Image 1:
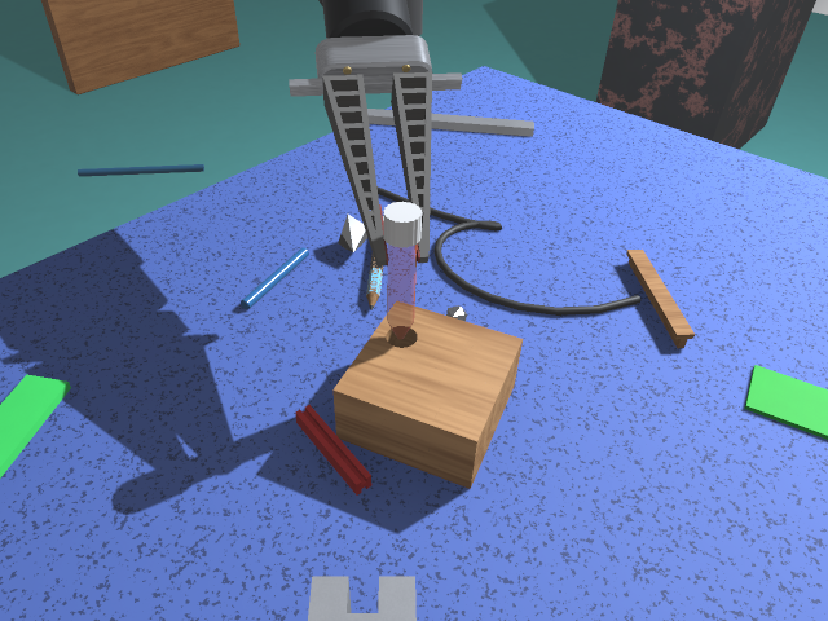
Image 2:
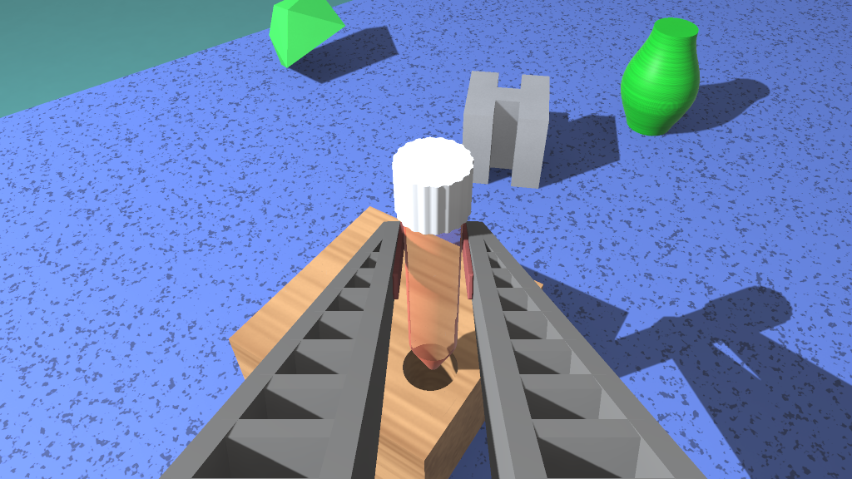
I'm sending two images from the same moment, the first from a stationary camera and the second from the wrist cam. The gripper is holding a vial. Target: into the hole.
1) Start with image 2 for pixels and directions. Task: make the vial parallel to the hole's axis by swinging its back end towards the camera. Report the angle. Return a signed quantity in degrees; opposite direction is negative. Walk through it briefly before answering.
If it were straight, the vial would be seen about 33° from end-on
It's seen about 33° from end-on
Its back end leans 33 - 33 = 0°
So: 0

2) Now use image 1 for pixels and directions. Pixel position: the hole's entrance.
[401, 336]

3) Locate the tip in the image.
[400, 337]

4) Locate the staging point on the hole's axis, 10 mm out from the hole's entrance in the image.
[402, 323]

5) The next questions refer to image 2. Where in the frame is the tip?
[433, 364]

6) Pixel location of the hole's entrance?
[430, 366]

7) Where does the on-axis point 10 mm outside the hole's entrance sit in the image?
[430, 348]

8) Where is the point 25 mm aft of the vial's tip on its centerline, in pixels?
[433, 317]

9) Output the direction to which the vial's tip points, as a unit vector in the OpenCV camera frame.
[0.00, 0.71, 0.71]

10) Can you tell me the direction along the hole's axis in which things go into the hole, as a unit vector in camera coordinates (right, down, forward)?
[0.00, 0.71, 0.71]

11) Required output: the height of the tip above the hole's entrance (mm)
0.2

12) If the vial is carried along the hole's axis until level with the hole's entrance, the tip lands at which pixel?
[433, 365]

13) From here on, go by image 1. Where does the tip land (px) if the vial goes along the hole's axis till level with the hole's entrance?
[400, 337]
